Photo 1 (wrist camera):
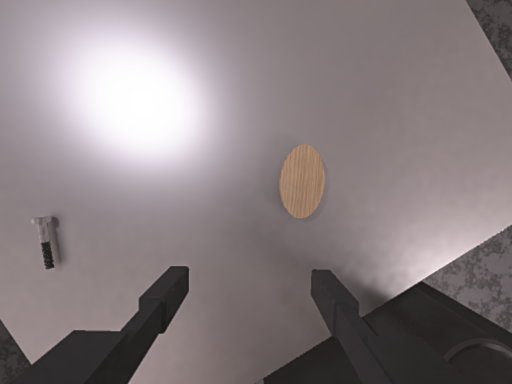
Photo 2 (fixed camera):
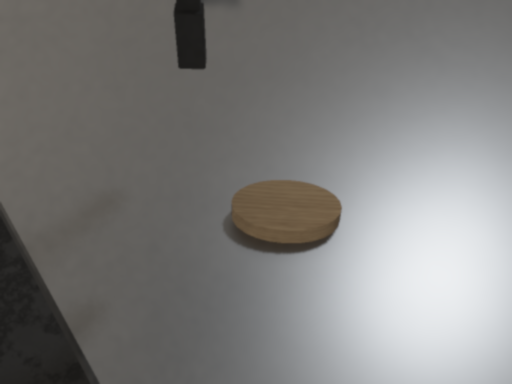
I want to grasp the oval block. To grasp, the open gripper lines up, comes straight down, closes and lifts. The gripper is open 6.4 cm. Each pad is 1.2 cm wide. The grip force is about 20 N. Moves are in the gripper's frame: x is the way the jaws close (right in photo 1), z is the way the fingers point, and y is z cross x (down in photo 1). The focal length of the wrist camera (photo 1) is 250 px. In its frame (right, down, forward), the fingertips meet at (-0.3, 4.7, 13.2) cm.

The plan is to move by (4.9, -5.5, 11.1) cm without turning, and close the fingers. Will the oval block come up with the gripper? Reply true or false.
true

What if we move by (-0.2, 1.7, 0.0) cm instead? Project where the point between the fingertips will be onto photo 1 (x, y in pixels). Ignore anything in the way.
(246, 313)

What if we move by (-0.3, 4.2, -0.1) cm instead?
(242, 360)

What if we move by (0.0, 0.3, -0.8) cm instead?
(249, 293)

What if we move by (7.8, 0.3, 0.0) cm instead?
(396, 291)
